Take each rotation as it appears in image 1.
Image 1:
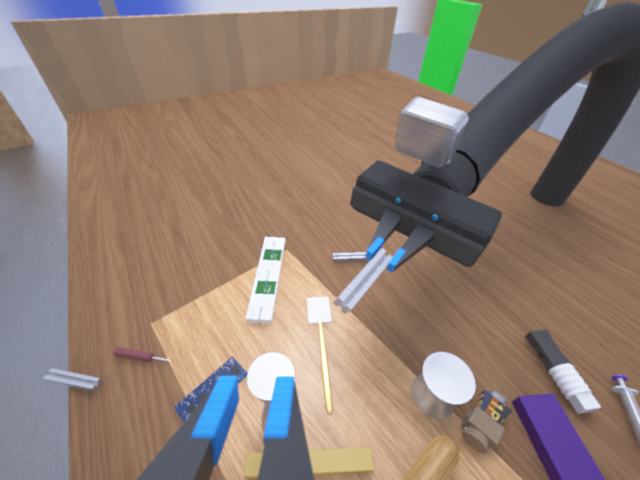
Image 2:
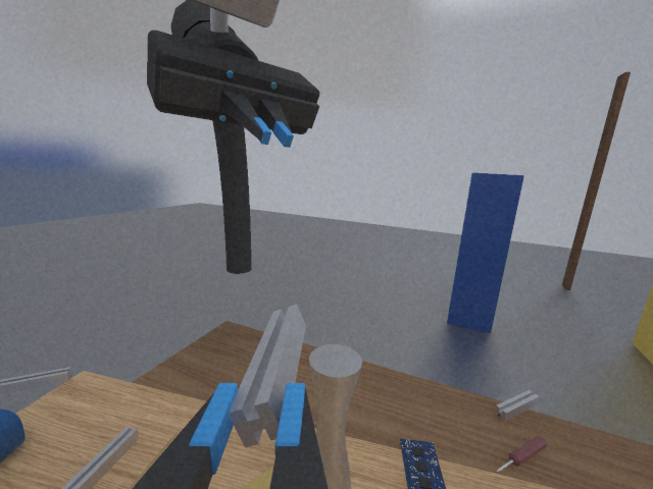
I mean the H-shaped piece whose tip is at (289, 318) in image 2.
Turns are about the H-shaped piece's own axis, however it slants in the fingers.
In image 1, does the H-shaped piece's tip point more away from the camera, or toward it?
Toward
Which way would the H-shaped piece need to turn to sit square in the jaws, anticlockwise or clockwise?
Anticlockwise
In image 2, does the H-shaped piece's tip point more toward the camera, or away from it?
Away
